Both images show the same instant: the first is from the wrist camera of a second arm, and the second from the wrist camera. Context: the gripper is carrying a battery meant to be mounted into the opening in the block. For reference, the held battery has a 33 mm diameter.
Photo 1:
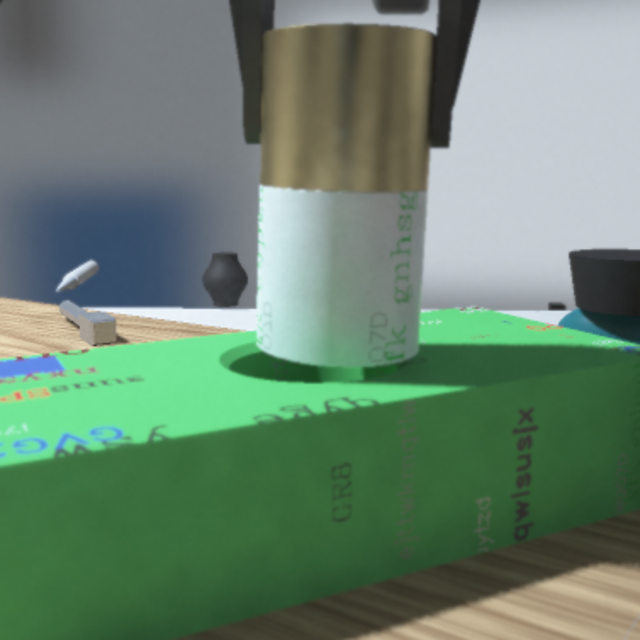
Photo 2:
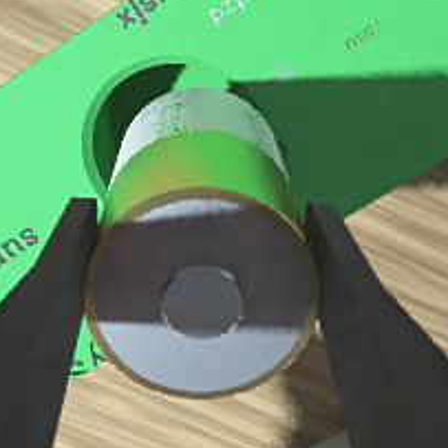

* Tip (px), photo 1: [336, 345]
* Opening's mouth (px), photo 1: [312, 357]
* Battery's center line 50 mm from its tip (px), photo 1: [346, 95]
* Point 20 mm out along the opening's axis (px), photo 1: [311, 262]
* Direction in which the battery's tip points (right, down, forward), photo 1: [-0.02, 0.98, 0.18]
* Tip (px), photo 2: [199, 164]
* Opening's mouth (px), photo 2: [175, 148]
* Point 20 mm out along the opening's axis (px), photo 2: [168, 177]
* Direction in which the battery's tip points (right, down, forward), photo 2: [-0.05, -0.36, 0.93]
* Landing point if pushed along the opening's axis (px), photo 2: [200, 160]
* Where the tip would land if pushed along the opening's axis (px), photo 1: [336, 360]
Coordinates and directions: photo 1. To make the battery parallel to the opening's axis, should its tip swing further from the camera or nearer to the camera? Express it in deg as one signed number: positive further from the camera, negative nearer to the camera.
-1.6
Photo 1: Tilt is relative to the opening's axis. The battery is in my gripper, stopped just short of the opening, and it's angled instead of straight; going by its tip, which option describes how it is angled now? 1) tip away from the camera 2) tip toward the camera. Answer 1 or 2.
1
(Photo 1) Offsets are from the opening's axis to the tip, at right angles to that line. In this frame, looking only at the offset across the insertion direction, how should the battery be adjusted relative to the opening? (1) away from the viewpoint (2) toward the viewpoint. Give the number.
1
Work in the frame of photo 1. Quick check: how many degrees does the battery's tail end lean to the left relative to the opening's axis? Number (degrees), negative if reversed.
-2.2
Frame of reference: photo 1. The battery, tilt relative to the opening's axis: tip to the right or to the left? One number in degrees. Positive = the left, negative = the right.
2.2
